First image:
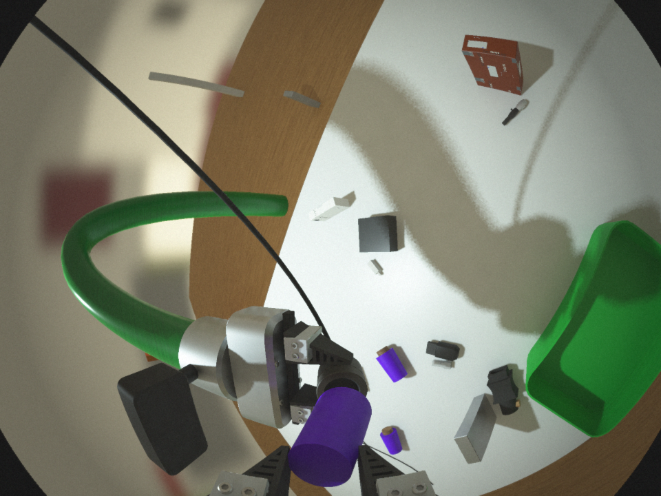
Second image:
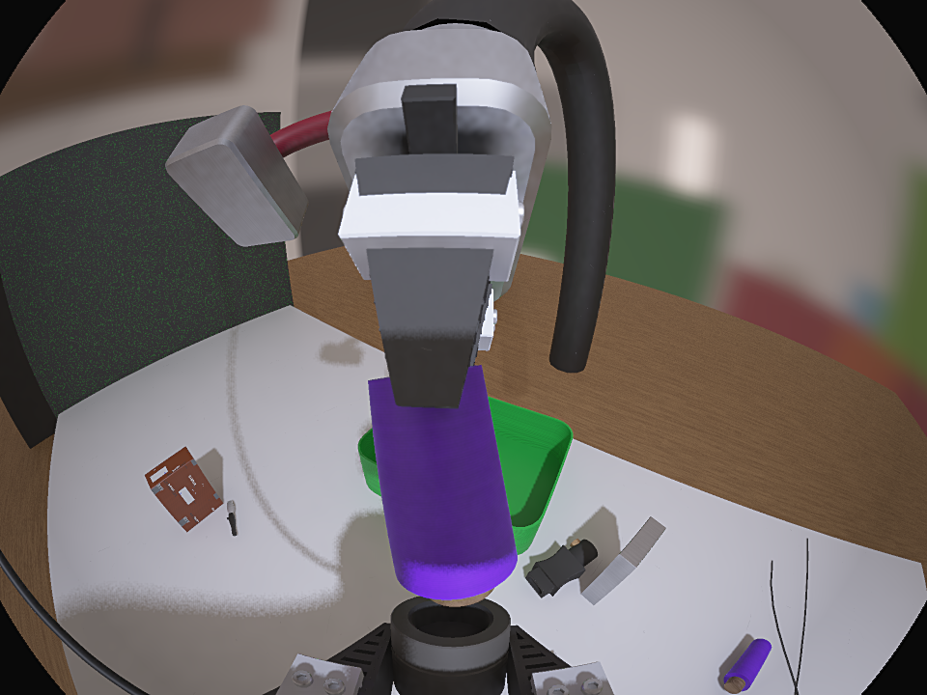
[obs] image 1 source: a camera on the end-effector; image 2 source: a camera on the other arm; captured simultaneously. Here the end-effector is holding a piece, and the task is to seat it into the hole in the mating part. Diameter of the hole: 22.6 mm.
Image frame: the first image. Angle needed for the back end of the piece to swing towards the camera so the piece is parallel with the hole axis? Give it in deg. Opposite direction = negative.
-11
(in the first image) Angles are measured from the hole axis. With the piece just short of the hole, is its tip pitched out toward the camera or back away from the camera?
Back away from the camera
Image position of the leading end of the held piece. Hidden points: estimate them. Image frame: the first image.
[346, 404]
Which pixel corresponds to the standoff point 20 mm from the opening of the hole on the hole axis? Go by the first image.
[343, 410]
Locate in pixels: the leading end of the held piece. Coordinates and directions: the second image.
[460, 584]
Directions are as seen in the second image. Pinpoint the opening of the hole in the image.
[450, 616]
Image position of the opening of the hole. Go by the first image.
[342, 392]
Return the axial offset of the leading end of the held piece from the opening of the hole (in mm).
10.6 mm
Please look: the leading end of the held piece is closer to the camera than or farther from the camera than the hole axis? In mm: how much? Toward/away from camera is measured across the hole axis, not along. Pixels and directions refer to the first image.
Farther, 2.6 mm
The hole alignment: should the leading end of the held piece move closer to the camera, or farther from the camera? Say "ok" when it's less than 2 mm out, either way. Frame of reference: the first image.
Closer
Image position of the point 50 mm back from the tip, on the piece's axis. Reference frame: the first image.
[326, 451]
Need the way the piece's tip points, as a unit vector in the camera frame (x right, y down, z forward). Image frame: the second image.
[0.14, 0.99, -0.04]
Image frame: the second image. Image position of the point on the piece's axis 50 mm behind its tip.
[431, 421]
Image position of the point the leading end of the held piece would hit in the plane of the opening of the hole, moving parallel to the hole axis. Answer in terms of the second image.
[459, 613]
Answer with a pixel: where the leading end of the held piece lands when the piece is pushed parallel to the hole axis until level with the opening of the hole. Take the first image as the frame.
[345, 395]
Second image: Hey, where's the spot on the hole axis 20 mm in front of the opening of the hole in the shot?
[452, 557]
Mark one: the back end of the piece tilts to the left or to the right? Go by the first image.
left
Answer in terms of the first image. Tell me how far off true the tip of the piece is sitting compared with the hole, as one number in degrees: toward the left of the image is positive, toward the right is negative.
-13°
